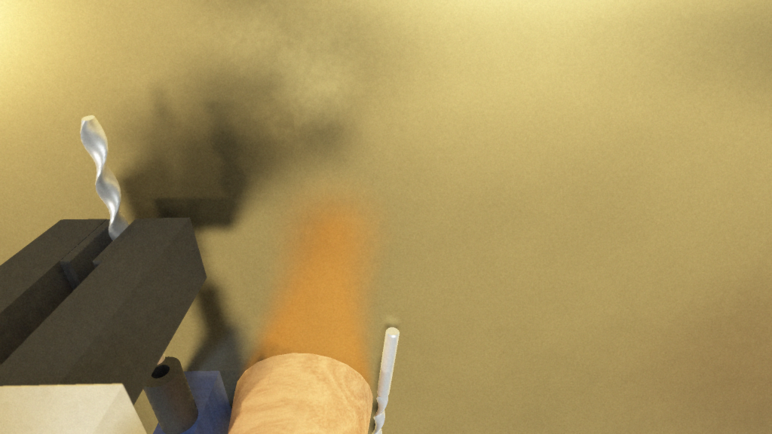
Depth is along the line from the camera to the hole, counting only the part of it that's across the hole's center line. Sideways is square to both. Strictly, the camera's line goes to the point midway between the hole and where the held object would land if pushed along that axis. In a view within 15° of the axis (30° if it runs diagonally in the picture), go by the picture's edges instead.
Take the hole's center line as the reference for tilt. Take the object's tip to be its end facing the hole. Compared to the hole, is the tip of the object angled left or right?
Left.
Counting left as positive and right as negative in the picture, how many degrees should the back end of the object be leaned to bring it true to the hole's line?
4°
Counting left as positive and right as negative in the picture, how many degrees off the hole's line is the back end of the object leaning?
-4°
